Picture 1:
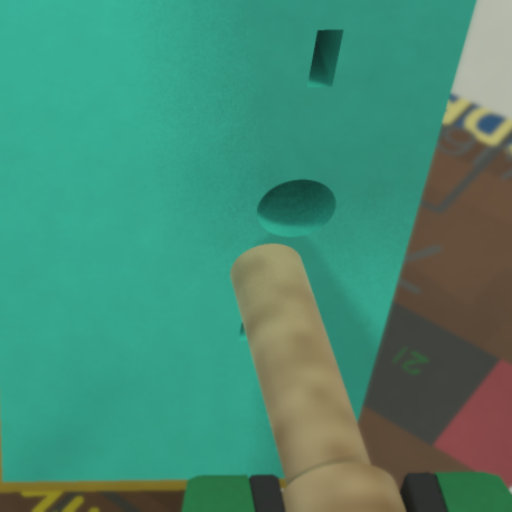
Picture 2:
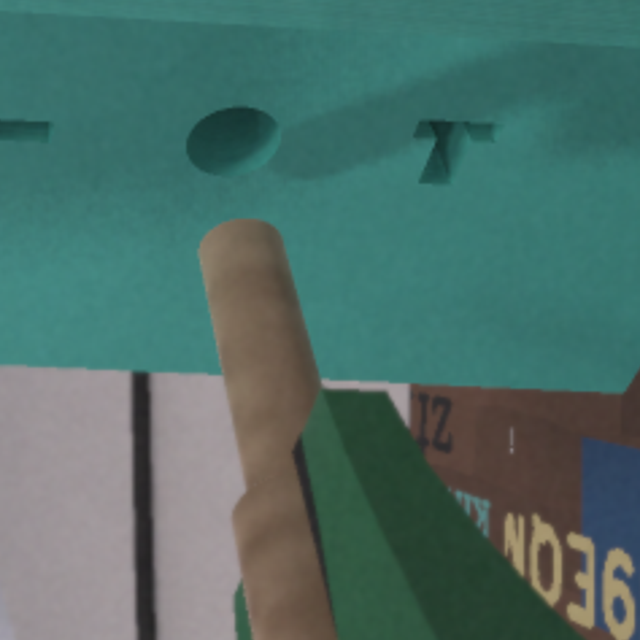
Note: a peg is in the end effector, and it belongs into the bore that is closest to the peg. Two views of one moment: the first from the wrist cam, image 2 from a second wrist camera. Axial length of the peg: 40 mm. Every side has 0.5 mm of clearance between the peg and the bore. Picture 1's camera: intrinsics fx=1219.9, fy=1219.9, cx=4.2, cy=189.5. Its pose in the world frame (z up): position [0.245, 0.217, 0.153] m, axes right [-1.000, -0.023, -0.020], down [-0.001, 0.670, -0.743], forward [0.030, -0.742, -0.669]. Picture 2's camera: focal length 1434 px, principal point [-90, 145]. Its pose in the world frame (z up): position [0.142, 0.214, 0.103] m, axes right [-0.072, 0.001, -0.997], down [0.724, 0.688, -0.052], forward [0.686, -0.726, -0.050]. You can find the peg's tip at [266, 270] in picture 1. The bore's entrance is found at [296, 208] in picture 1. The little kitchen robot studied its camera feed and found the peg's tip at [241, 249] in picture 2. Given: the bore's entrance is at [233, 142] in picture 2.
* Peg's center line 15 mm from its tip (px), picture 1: [304, 395]
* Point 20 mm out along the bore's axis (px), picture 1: [338, 368]
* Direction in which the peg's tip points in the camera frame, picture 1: [-0.05, -0.65, 0.76]
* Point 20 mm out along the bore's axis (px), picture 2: [280, 329]
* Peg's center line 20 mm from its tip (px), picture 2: [287, 449]
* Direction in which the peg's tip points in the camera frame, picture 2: [0.02, -0.63, 0.78]
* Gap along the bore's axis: 8 mm
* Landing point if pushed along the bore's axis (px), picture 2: [224, 179]
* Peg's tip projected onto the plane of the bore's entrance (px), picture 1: [252, 210]
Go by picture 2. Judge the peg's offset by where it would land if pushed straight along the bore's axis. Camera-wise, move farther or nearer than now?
Nearer
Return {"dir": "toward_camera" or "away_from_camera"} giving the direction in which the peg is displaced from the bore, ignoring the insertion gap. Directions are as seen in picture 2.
{"dir": "away_from_camera"}
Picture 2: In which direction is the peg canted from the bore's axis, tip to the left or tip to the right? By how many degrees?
0 degrees
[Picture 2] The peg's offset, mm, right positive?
-1 mm
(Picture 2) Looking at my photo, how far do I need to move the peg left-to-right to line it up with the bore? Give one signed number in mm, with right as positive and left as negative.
+1 mm
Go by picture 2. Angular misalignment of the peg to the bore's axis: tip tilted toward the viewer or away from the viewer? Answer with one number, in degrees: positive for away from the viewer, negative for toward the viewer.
3
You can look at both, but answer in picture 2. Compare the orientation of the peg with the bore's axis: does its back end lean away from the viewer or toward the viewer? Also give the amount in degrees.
3 degrees toward
